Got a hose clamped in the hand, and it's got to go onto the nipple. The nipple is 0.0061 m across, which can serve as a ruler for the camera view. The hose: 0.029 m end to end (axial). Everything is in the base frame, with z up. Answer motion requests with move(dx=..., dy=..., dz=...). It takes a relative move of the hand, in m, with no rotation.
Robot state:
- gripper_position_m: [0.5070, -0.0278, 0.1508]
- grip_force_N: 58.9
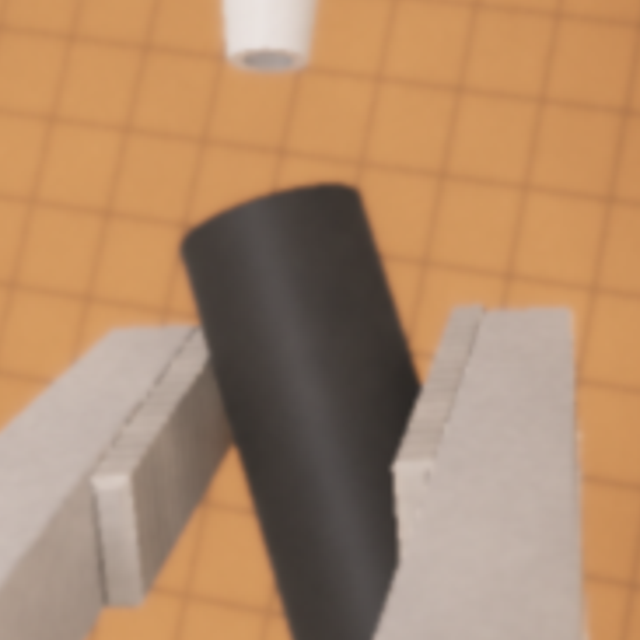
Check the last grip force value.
58.9 N
